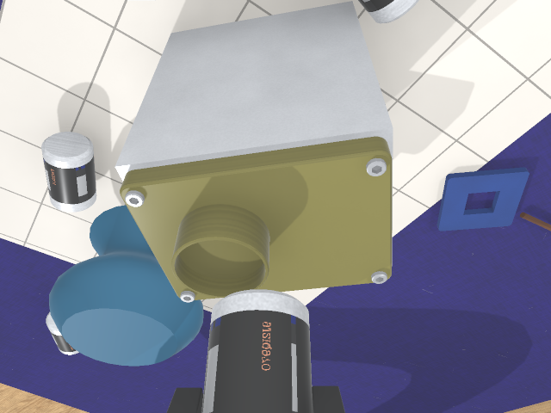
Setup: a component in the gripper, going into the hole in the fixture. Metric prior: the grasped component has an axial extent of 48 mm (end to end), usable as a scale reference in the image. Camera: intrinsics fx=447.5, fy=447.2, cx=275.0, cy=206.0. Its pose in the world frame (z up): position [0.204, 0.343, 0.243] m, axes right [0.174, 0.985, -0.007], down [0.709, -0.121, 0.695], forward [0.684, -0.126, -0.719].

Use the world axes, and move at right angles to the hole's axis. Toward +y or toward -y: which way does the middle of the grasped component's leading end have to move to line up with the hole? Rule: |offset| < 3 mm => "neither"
-y
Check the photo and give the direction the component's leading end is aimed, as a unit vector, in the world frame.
[-0.15, 0.03, -0.99]
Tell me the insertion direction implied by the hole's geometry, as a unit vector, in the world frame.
[0.00, 0.00, -1.00]
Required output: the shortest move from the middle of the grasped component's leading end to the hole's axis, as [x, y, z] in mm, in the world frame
[6.9, -17.0, 0.0]
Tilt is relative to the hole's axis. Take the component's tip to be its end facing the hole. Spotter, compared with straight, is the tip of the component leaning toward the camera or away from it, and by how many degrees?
Toward the camera, 9°
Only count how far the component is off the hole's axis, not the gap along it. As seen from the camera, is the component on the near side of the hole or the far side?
near
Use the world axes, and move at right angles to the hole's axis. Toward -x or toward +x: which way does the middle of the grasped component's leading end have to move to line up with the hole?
+x
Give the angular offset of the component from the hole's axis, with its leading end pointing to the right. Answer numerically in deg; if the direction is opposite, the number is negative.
-1
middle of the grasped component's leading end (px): [260, 308]
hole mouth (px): [220, 270]
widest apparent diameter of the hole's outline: 91 px
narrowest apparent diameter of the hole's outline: 56 px
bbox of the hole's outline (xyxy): [174, 240, 265, 296]
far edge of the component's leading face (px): [257, 324]
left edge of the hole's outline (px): [174, 267]
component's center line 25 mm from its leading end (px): [258, 392]
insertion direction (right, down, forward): [0.01, -0.70, 0.72]
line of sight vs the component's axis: 66 degrees
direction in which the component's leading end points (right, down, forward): [0.01, -0.80, 0.60]
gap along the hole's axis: 22.2 mm
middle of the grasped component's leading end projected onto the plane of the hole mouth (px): [262, 253]
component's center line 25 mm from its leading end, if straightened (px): [257, 387]
